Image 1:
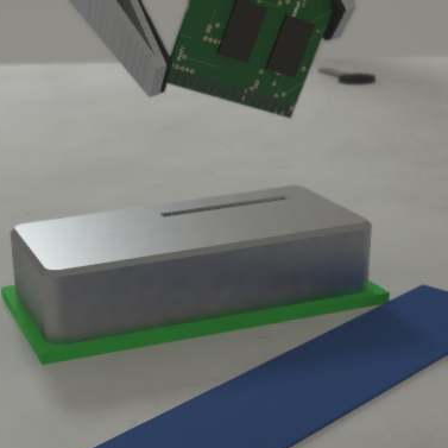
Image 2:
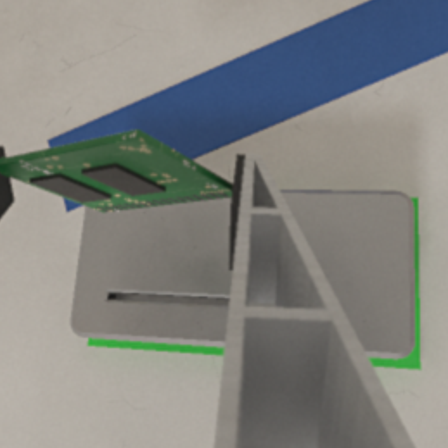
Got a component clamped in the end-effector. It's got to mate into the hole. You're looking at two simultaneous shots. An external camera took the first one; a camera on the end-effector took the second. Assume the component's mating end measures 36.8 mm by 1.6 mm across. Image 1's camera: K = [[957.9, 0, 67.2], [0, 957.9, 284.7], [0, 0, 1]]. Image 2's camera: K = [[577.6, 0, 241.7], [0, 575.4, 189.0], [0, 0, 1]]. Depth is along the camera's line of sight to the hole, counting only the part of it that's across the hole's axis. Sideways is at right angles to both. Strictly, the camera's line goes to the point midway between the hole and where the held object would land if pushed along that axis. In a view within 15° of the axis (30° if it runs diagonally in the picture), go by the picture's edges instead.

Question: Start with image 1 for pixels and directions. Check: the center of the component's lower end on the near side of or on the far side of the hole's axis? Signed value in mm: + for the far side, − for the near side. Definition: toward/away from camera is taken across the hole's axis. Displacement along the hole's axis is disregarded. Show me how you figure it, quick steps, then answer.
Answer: Image 1: leading end at [227, 100], hole at [226, 205]
Image 2: leading end at [167, 201], hole at [173, 299]
Let g be the gap along the axis, d the offset away from image 1's camera, and s the offset to the right in image 1
s ≈ 0.3 mm
In image 1 it looks 26.1 mm out along the axis: 0.95 g + 0.3 d = 26.1
In image 2 it looks -19.2 mm across the axis (down is positive): 0.97 d - 0.25 s = -19.2
Solving: g = 33.7 mm, d = -19.7 mm
Answer: -19.7
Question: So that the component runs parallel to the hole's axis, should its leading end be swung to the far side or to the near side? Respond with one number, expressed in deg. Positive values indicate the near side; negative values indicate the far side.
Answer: -5
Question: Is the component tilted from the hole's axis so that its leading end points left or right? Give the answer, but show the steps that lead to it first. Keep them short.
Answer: Leading end at [227, 100]
20 mm back along its center line: [256, 20]
If it were straight, that would be at [227, 17]
The difference has a component of 29.3 px right
At about 4.22 px/mm, that's 29.3 / 4.22 = 6.9 mm
Its tail end leans asin(6.9 / 20) = 20° that way, so its leading end points left
Answer: Left
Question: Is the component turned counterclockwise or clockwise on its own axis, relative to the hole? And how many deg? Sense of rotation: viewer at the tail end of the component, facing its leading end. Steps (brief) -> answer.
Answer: Across its leading end, its midline runs from [162, 81] to [289, 117]
Matched to the hole, that would run from [162, 81] to [289, 118]
So it's rolled about 1° counterclockwise
Answer: Counterclockwise, 1 deg
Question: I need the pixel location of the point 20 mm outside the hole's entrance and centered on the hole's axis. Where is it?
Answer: [226, 135]
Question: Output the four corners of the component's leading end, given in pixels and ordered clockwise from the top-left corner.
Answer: [161, 81], [287, 117], [290, 118], [163, 82]
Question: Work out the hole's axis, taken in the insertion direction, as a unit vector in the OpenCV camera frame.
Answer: [0.06, 0.93, 0.37]
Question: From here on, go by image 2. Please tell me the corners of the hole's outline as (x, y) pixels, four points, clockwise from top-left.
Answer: [107, 291], [243, 298], [243, 306], [106, 299]
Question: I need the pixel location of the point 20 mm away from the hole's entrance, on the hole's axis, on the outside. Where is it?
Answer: [146, 292]
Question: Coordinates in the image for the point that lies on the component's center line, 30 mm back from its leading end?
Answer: [56, 151]
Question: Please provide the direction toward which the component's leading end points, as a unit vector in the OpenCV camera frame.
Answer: [0.52, 0.30, 0.80]
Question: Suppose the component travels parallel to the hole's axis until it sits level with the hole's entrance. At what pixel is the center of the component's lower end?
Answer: [208, 231]
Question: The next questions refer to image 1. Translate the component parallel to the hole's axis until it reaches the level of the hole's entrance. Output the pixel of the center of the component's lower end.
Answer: [227, 228]
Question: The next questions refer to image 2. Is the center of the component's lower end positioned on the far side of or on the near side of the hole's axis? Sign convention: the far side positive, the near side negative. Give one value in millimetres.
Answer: -0.7
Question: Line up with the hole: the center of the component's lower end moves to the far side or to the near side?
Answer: Far side
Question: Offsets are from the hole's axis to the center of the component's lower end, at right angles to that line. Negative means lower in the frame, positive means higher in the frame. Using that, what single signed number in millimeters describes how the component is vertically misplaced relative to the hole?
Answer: +19.8 mm
